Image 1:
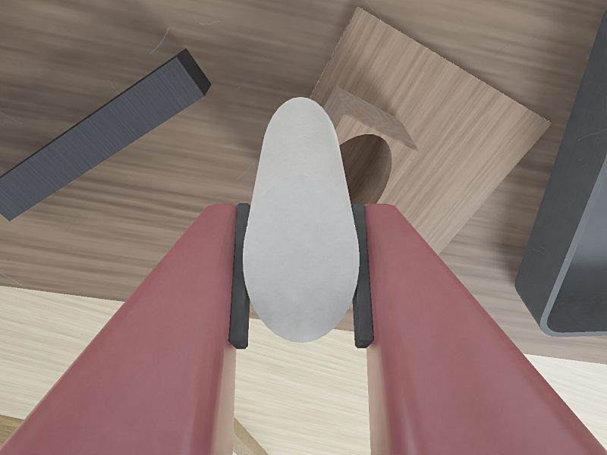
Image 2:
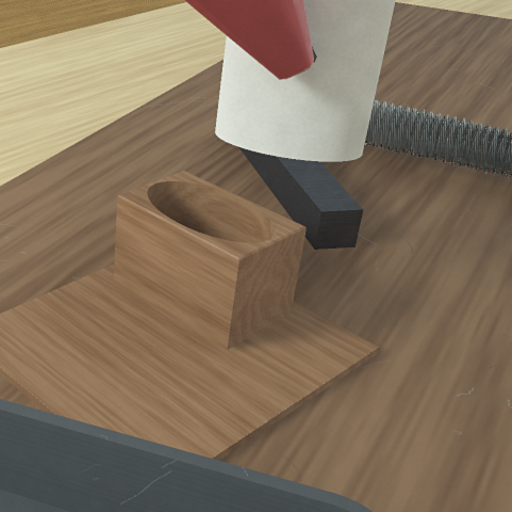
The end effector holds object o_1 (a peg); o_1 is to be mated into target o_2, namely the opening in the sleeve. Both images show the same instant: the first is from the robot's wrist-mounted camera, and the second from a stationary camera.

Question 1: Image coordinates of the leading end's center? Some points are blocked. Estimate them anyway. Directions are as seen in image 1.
(300, 169)

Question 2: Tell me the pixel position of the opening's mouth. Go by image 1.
(344, 190)

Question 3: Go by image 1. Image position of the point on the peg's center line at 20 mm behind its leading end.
(300, 214)

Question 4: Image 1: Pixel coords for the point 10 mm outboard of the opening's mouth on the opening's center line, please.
(348, 208)

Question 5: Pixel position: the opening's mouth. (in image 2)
(208, 209)

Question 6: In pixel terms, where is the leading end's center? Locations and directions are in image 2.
(286, 142)

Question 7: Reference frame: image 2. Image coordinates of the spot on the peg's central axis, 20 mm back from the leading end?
(300, 59)

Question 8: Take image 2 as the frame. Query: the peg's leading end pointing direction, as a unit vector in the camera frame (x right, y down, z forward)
[-0.01, 0.86, 0.51]

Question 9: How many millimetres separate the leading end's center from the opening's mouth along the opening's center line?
15 mm

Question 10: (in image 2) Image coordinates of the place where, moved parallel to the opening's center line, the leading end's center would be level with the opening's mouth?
(277, 198)

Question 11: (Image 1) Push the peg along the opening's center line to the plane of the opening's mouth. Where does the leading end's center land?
(300, 144)

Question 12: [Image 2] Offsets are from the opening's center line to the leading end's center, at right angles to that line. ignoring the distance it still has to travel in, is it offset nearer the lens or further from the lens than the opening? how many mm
further from the lens, 10 mm

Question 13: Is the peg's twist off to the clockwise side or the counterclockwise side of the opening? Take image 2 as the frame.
counterclockwise

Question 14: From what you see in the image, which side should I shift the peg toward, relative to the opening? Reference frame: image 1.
The right

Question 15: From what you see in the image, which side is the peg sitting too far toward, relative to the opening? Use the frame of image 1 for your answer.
The left

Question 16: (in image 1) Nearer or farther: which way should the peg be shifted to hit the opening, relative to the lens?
Farther

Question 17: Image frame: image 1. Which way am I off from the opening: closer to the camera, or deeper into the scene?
Closer to the camera.
